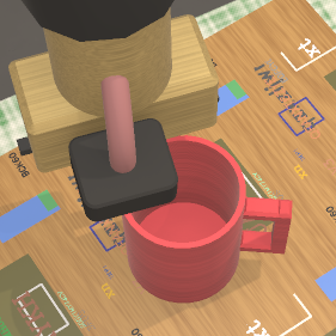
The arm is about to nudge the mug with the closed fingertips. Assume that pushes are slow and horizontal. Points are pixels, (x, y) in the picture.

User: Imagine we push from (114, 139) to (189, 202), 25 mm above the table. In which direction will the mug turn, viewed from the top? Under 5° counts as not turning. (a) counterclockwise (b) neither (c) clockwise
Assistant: c
